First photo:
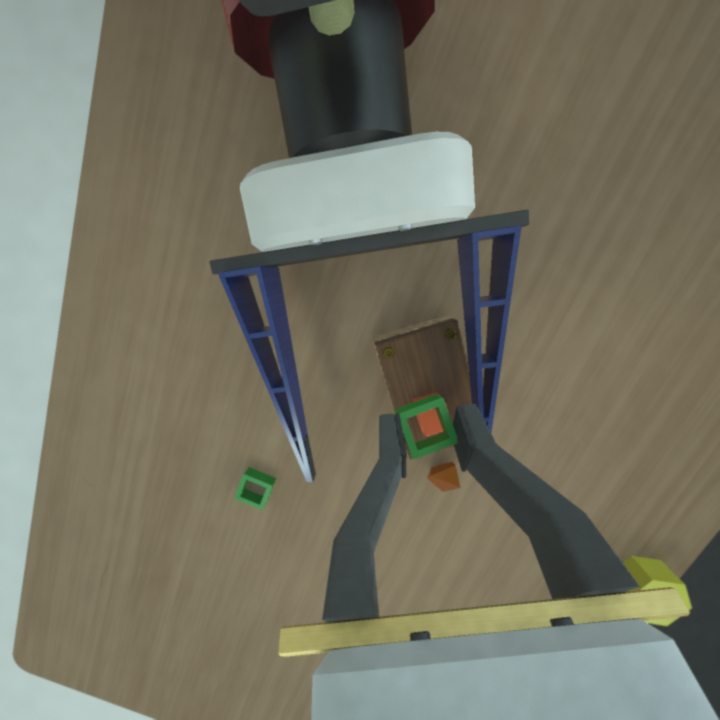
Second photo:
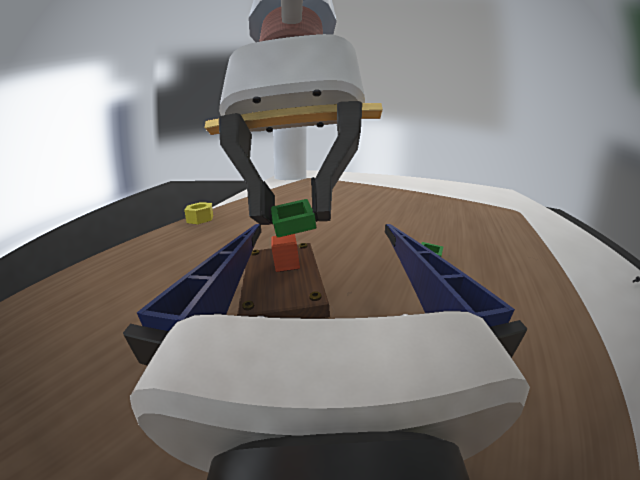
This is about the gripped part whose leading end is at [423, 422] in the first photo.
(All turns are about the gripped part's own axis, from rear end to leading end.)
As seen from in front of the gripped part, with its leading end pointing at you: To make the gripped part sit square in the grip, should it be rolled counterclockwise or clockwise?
counterclockwise

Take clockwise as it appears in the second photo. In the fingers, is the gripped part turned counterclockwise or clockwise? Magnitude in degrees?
counterclockwise, 13°

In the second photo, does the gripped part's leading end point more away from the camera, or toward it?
away

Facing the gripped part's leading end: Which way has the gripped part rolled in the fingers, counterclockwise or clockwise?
clockwise

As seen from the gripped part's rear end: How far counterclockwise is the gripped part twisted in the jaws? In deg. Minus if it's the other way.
13

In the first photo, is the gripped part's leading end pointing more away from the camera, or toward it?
away
